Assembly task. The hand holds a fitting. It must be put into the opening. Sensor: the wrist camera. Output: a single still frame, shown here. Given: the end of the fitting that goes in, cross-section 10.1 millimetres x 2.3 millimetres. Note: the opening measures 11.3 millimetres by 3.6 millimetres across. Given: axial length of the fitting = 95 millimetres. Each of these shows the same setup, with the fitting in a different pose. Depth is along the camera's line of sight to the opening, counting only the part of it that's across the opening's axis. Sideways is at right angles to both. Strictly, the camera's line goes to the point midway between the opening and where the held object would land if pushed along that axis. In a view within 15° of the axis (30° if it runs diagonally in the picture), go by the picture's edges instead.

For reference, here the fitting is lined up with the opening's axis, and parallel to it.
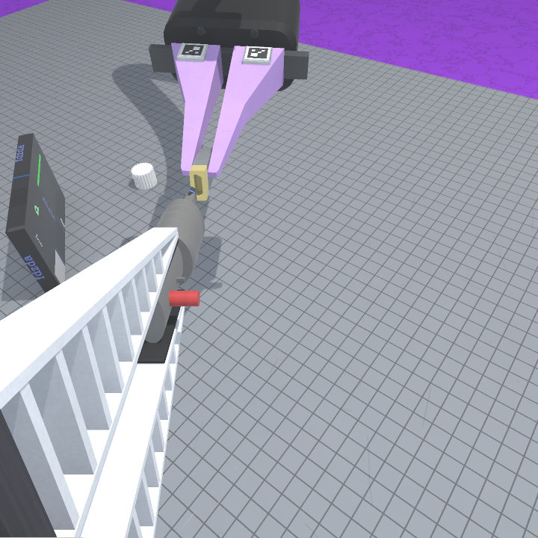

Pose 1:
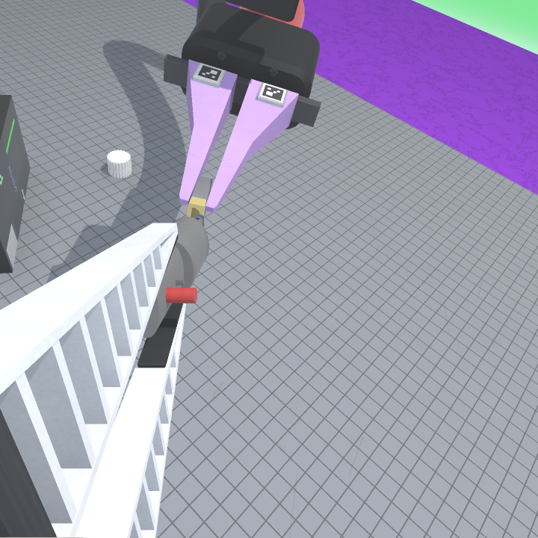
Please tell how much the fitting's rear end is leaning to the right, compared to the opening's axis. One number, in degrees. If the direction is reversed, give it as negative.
-6
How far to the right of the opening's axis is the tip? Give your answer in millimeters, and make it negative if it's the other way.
4.3

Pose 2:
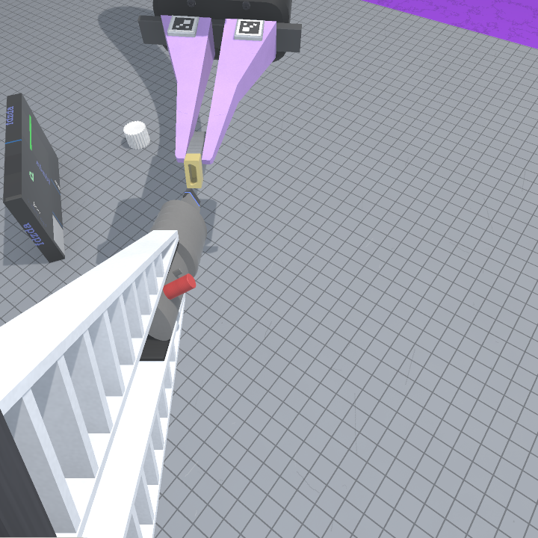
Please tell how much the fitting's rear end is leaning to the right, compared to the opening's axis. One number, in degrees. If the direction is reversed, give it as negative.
-3
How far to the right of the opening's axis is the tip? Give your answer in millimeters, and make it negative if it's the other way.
3.3

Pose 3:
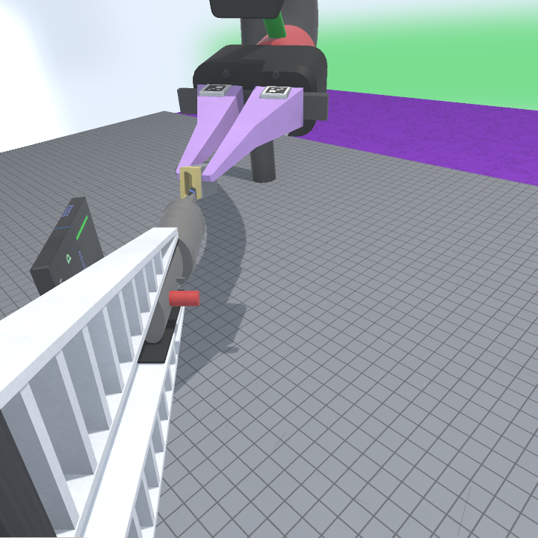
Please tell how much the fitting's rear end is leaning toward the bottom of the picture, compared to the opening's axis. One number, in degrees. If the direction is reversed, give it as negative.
17
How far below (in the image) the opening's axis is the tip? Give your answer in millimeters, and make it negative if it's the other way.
6.2

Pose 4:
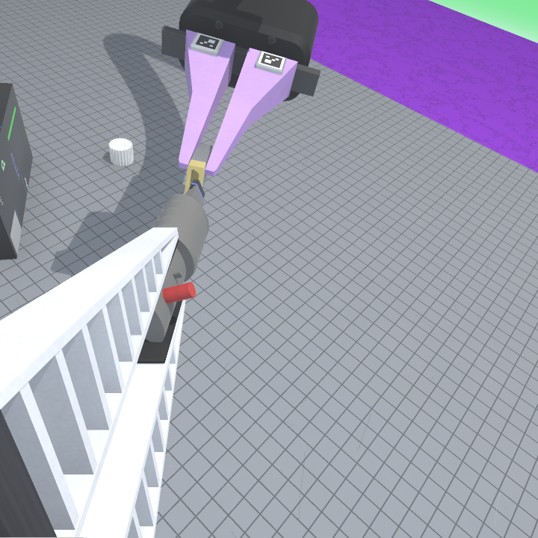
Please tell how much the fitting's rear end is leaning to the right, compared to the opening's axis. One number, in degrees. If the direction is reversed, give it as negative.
-1
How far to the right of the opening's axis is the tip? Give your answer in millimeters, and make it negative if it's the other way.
3.7

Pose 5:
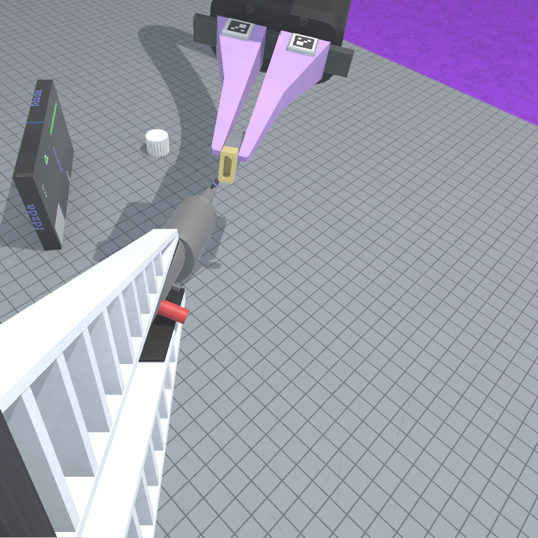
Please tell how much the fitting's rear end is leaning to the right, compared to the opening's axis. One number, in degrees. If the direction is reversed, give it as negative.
-4
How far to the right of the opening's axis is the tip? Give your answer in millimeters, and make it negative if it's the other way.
-1.8

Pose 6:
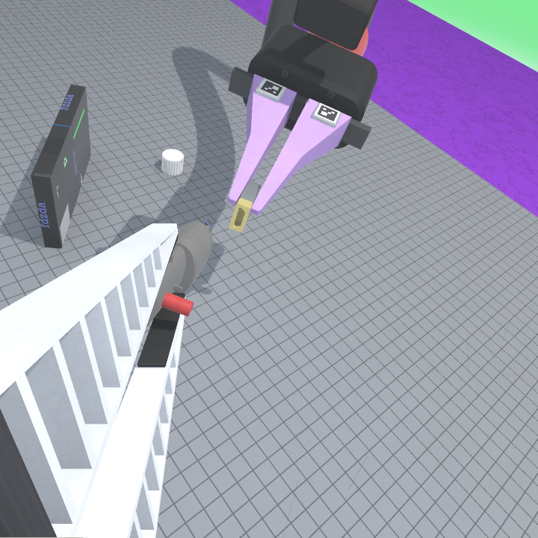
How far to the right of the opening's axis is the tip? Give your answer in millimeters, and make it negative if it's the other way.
-11.4

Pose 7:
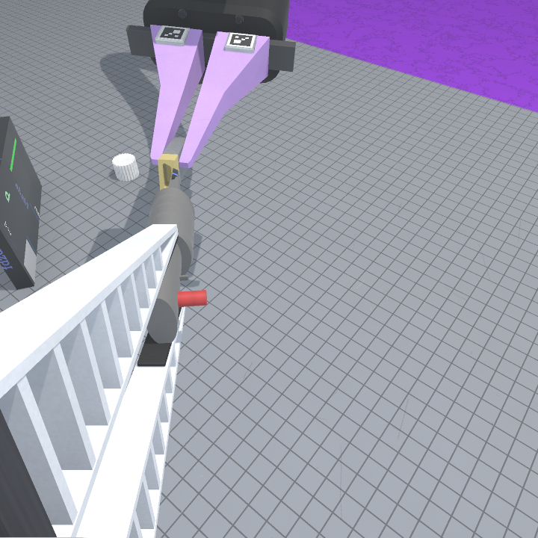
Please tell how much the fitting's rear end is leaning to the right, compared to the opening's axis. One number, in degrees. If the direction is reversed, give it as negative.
9
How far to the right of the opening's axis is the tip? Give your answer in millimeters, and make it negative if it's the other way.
4.0
